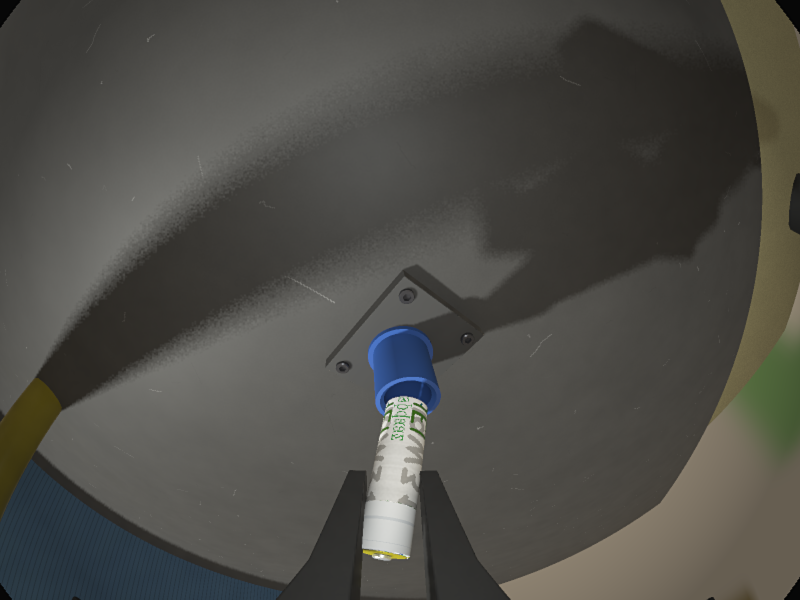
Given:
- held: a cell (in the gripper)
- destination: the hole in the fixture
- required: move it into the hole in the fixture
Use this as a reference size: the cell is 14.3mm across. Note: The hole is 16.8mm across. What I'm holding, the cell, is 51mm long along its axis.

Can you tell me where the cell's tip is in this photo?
(407, 408)
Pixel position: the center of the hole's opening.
(408, 400)
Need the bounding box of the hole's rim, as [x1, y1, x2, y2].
[384, 383, 432, 416]
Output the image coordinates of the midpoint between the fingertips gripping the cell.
(393, 476)
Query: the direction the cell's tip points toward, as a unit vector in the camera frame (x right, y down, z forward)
[0.14, -0.58, 0.80]
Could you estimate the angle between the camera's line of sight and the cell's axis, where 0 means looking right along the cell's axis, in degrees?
55.5°
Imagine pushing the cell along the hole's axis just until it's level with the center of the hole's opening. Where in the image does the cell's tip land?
(406, 404)
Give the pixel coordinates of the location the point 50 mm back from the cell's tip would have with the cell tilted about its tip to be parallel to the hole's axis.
(431, 551)
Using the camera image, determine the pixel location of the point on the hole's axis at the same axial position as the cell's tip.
(409, 404)
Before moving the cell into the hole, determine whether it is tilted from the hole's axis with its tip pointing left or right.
right
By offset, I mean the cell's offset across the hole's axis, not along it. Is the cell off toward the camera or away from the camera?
away from the camera
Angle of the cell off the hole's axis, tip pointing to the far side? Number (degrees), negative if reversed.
-4.8
